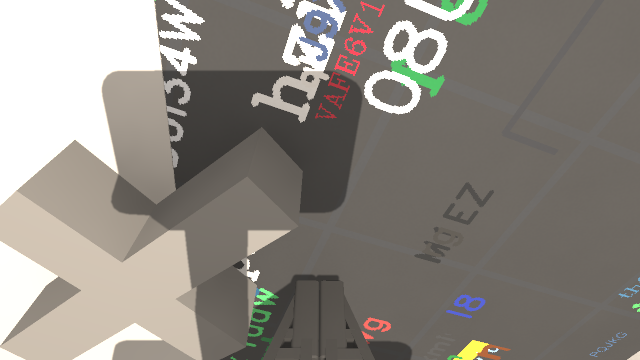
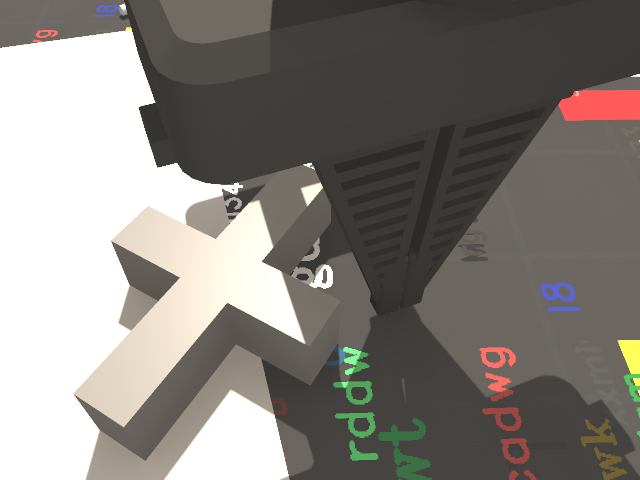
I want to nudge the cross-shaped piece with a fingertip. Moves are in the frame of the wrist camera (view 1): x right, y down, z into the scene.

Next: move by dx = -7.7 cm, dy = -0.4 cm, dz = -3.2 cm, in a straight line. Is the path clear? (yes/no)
no

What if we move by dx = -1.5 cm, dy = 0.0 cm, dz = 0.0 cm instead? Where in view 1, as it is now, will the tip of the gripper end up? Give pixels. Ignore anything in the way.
[275, 287]

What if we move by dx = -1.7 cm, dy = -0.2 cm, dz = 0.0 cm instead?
[269, 282]

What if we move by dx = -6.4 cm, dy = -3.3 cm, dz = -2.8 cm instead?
[84, 193]
